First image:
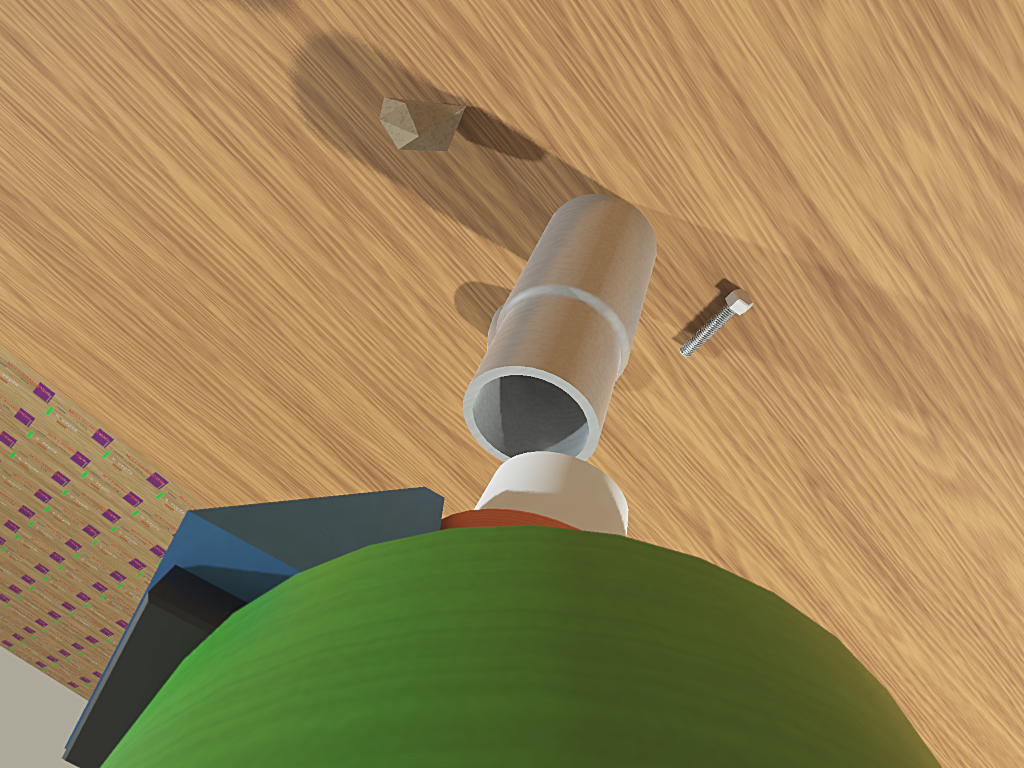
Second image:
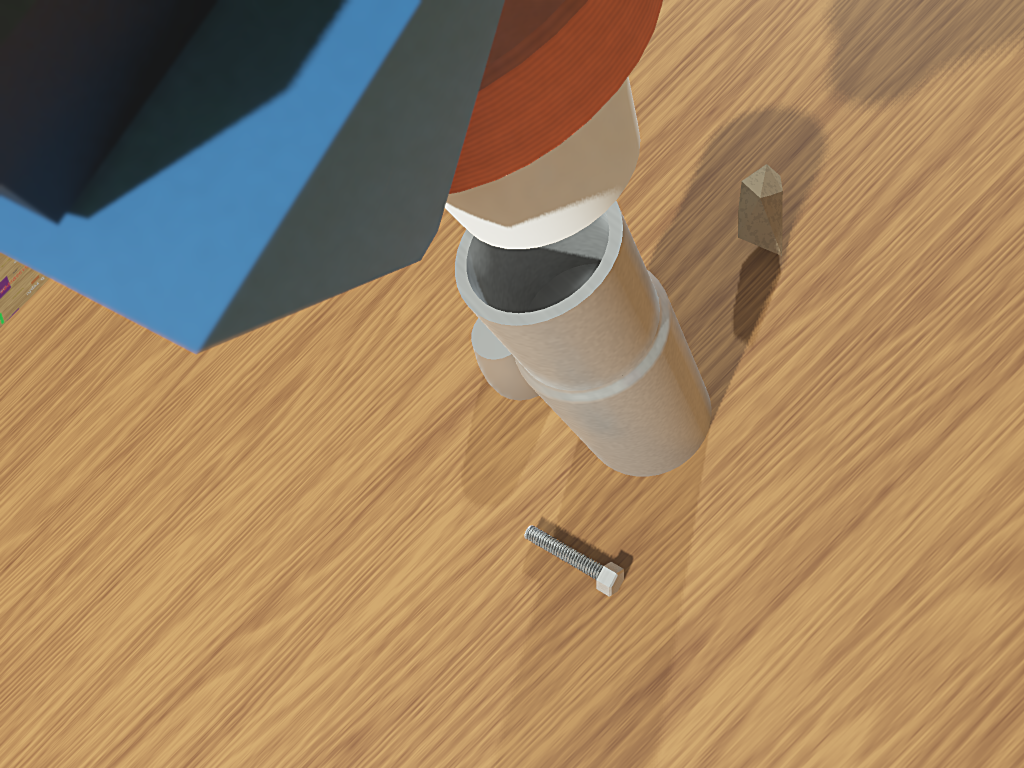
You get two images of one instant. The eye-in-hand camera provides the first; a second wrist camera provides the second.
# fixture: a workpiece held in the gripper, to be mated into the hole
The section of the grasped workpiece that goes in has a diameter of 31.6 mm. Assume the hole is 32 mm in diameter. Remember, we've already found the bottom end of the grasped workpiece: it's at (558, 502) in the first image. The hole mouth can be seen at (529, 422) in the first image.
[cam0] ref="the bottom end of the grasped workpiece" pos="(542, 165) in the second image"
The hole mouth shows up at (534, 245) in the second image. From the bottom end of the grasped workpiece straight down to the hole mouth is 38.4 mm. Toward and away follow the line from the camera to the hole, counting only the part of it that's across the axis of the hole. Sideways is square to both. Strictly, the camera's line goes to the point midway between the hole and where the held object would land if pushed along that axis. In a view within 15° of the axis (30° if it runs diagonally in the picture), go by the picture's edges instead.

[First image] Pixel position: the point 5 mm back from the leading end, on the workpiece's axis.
(552, 520)
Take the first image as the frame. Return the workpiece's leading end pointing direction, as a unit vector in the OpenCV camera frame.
[0.28, -0.62, 0.73]
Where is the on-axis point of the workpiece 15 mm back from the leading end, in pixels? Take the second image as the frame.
(499, 86)
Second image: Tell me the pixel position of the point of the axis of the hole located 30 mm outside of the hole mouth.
(470, 147)
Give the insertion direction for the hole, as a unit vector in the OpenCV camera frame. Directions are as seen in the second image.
[0.40, 0.40, 0.83]
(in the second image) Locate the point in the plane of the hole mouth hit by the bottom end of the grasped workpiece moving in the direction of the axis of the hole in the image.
(615, 298)
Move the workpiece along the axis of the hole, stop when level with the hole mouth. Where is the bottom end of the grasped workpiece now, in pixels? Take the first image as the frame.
(595, 384)
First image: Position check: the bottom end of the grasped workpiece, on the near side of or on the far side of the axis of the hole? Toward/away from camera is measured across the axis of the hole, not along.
Near side
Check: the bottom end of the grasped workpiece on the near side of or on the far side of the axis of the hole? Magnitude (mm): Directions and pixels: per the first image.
Near side, 20.1 mm
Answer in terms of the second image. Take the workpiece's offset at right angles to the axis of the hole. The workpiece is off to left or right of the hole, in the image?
Right
